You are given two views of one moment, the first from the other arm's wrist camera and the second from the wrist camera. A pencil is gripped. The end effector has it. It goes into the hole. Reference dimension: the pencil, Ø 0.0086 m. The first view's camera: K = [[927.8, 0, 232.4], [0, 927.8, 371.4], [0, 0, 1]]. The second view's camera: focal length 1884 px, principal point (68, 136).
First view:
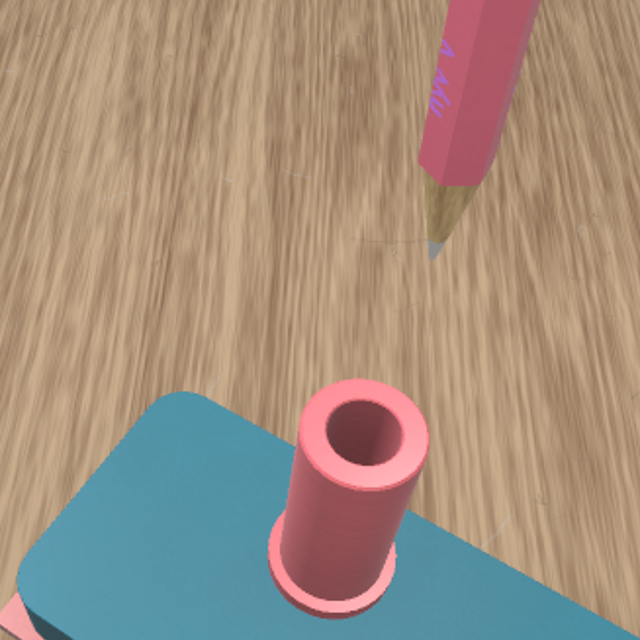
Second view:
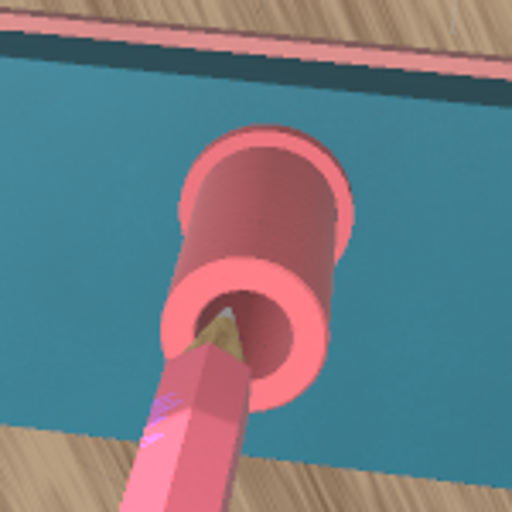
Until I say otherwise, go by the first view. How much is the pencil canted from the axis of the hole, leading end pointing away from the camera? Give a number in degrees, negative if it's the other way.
1
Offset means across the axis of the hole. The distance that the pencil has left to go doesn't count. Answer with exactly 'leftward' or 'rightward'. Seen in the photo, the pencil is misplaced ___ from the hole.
rightward
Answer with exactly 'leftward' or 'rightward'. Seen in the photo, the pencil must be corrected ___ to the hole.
leftward
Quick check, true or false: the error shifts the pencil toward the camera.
False
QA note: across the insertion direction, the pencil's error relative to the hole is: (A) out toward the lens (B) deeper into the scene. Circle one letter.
B
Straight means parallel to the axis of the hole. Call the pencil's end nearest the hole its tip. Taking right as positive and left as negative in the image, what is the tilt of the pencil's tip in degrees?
2°
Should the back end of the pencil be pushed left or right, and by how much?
Right, 2°
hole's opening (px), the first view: (364, 431)
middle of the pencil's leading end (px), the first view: (432, 257)
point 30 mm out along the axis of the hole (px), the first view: (401, 294)
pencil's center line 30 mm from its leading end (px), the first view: (481, 57)
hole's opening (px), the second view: (243, 337)
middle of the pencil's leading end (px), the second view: (227, 311)
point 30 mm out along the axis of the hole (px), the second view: (221, 462)
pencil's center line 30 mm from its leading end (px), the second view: (188, 462)
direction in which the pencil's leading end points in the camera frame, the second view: [0.19, -0.32, 0.93]
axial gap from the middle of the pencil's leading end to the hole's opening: 24 mm
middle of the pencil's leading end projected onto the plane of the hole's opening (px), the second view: (245, 226)
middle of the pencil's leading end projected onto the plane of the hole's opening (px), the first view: (399, 366)
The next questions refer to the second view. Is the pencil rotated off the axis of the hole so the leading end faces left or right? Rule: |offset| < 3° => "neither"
neither
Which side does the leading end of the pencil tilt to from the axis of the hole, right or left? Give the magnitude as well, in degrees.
right, 1°
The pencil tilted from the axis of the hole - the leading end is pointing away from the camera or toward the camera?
toward
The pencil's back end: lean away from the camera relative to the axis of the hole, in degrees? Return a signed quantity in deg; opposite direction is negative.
2
